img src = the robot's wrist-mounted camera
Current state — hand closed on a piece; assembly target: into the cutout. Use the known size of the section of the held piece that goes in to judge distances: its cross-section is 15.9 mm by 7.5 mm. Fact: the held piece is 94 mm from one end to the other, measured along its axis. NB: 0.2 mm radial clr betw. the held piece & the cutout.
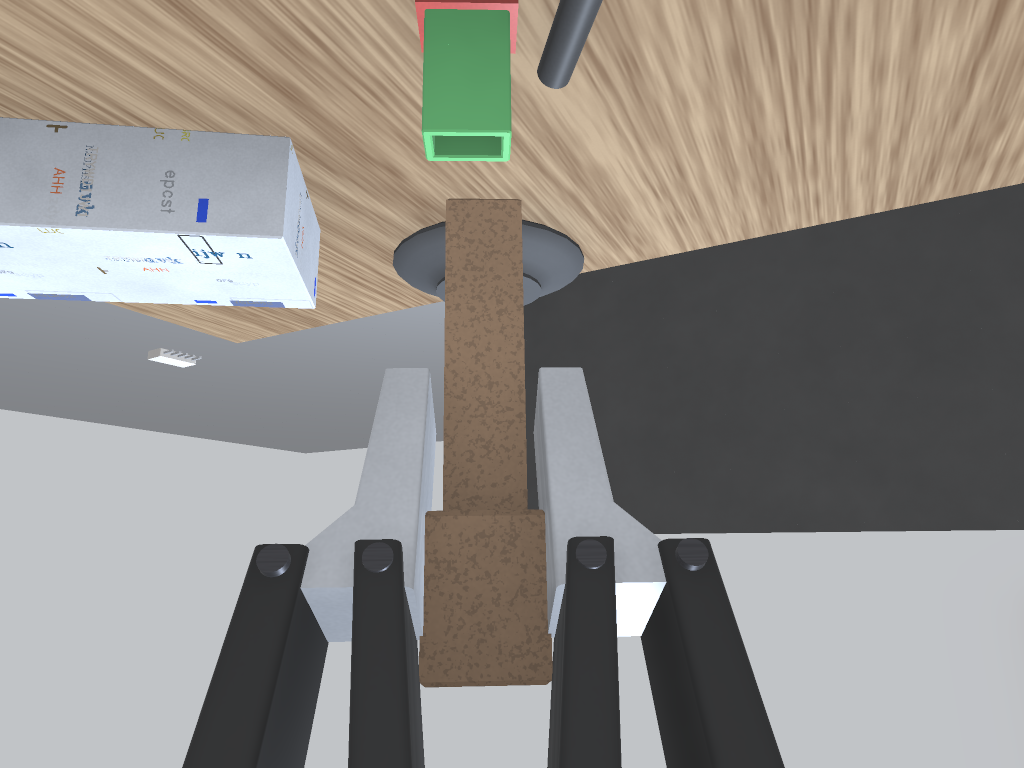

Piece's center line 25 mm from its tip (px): (484, 315)
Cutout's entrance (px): (467, 147)

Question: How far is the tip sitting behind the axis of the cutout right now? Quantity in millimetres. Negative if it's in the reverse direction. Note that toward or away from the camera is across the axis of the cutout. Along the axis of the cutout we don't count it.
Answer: -9.5
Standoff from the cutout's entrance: 20.6 mm

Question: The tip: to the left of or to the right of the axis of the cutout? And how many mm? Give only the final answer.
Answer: 3.7 mm right
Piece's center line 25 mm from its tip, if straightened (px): (484, 315)
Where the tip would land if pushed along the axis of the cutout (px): (483, 122)

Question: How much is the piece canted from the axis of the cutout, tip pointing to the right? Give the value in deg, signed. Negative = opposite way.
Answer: -0.1
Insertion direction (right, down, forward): [-0.01, -0.97, 0.23]
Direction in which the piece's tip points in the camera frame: [-0.01, -0.97, 0.23]
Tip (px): (483, 206)
